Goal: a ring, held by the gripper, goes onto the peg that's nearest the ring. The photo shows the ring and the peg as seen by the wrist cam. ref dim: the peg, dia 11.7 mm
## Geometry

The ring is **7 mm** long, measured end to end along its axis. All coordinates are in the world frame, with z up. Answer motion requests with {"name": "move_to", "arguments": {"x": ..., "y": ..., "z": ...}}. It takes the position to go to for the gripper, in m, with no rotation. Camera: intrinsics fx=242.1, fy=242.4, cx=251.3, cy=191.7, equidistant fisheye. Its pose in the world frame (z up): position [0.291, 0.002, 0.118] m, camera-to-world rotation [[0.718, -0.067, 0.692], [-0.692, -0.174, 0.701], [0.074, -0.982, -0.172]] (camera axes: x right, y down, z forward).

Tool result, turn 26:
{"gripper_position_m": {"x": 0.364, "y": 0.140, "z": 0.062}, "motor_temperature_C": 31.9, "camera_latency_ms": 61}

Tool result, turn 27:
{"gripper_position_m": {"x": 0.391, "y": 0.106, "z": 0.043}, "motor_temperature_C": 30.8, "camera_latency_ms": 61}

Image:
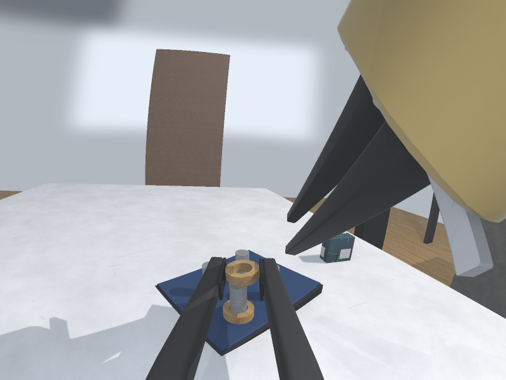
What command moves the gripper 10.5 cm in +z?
{"name": "move_to", "arguments": {"x": 0.391, "y": 0.106, "z": 0.148}}
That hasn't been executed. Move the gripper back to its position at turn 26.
{"name": "move_to", "arguments": {"x": 0.364, "y": 0.140, "z": 0.062}}
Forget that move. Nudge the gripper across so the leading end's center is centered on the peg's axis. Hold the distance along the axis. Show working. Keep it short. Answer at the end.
Now at {"x": 0.391, "y": 0.106, "z": 0.043}
Move by {"x": -0.002, "y": 0.002, "z": 0.000}
x: 0.391 - 0.002 = 0.389
y: 0.106 + 0.002 = 0.108
z: 0.043 + 0.000 = 0.043
So: {"name": "move_to", "arguments": {"x": 0.389, "y": 0.108, "z": 0.043}}
